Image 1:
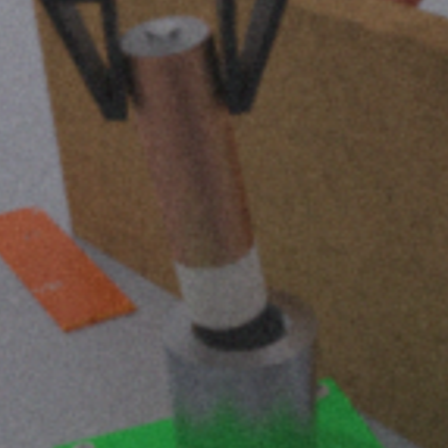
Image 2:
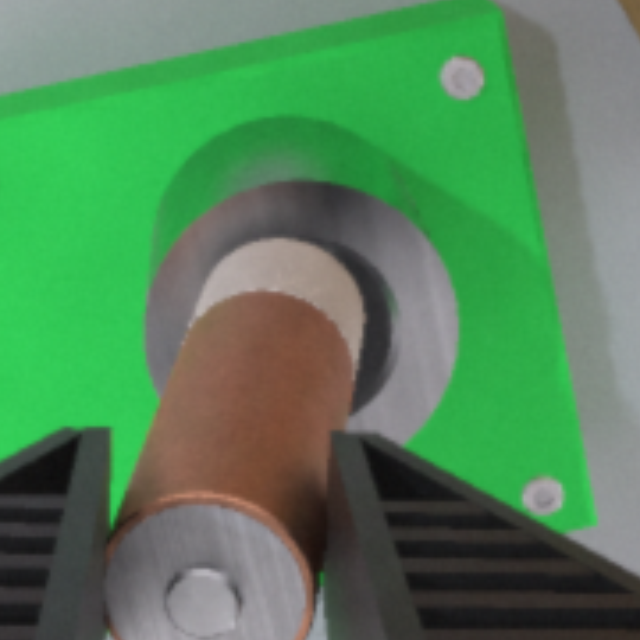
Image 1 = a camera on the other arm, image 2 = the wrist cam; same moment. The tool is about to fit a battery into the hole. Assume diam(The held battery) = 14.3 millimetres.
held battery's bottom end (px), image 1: (227, 304)
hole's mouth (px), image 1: (240, 324)
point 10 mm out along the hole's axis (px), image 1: (237, 276)
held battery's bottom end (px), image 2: (282, 315)
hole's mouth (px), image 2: (302, 334)
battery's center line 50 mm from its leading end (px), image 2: (204, 596)
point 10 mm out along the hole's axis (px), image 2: (307, 367)
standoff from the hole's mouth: 3 mm
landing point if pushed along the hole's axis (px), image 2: (280, 306)
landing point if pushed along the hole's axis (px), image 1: (228, 317)
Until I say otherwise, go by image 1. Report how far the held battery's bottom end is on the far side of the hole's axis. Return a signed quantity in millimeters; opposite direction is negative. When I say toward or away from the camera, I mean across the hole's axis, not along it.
+2
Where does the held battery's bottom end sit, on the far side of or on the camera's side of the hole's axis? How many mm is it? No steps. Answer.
far side, 2 mm
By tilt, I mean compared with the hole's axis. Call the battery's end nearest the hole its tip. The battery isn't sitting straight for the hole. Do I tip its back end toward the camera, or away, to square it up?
Away
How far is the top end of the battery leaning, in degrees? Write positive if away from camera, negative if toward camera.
-6°
